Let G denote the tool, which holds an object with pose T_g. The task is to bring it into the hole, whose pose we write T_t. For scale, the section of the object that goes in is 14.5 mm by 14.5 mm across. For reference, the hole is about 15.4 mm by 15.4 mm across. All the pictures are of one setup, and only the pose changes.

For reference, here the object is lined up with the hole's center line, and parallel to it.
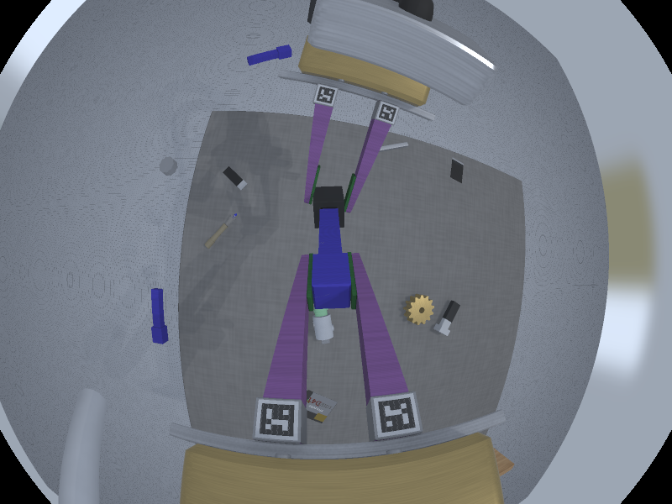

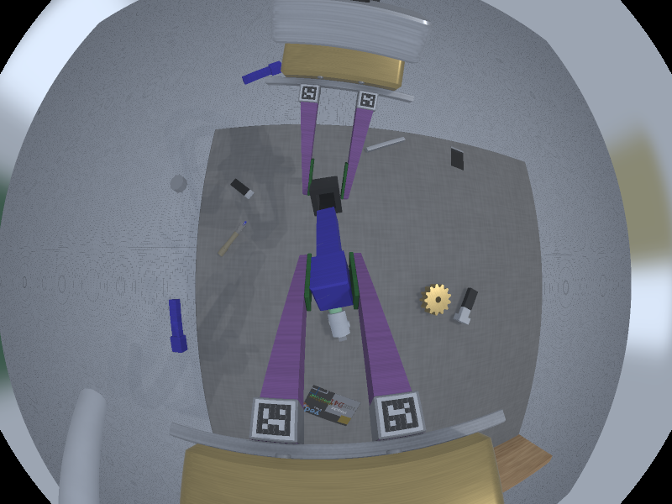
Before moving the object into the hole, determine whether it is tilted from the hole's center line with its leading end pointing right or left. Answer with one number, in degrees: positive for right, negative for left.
-2

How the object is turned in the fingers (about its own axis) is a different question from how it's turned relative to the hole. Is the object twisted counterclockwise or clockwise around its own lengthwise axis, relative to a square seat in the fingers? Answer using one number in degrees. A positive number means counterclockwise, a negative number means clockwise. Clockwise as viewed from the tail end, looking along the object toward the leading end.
12
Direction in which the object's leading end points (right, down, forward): [-0.06, -0.63, 0.77]

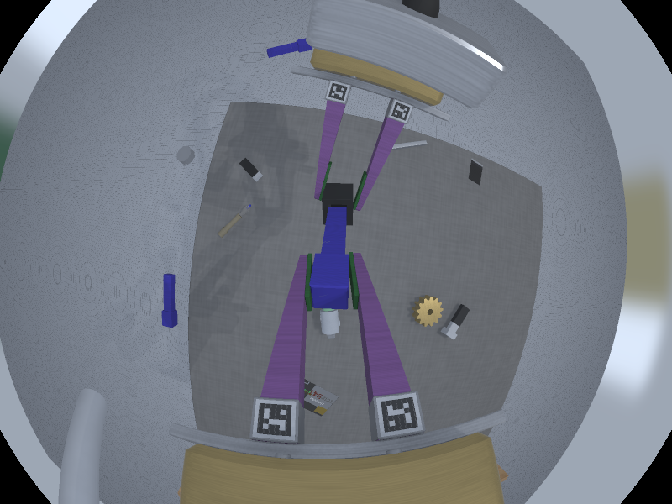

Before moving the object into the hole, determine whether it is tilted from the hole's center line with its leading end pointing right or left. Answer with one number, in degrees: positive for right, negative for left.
0

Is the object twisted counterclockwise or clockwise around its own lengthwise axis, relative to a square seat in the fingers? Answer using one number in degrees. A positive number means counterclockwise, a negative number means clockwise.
0
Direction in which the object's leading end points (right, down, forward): [0.06, -0.65, 0.76]

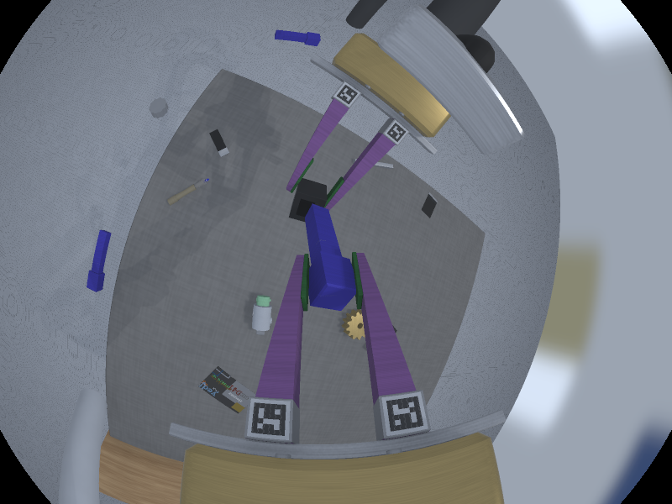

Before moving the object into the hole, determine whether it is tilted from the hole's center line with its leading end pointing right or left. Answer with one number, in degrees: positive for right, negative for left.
-8

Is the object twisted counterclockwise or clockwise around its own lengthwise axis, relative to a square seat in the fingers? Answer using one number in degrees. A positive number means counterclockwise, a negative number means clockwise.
-29
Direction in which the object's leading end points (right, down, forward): [-0.18, -0.66, 0.73]

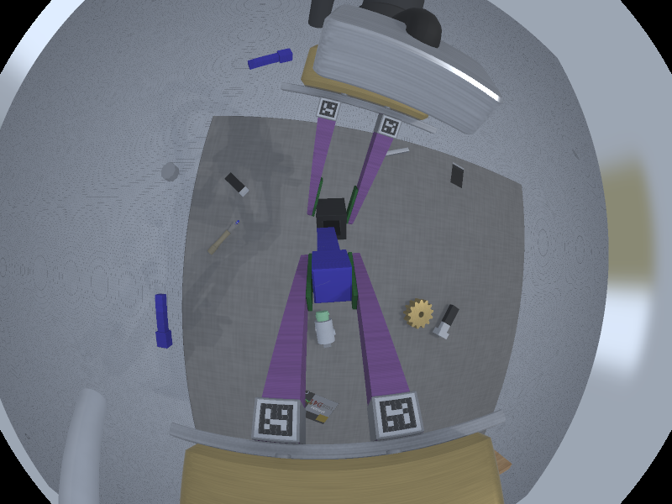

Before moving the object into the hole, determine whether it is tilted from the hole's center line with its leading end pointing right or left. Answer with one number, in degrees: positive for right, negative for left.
-3

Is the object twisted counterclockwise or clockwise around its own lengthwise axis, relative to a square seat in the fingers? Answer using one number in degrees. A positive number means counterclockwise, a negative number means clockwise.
0
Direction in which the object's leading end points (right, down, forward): [-0.08, -0.37, 0.93]

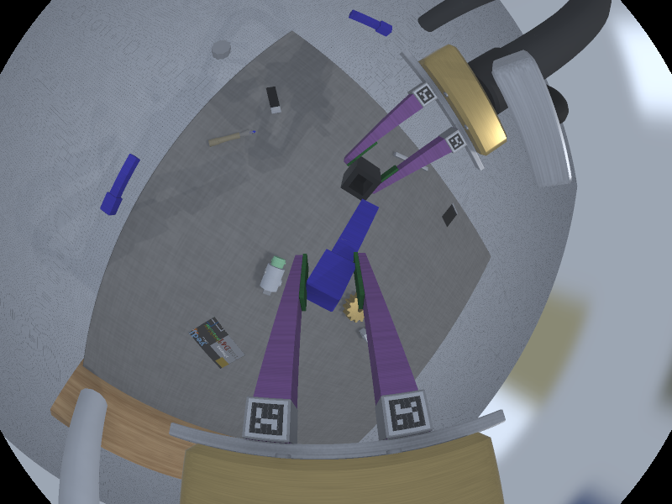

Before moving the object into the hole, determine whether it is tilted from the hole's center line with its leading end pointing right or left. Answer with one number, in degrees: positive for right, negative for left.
17

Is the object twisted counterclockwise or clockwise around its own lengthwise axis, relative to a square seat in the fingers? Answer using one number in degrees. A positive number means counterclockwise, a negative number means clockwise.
-15
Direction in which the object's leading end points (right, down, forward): [0.40, -0.69, 0.60]
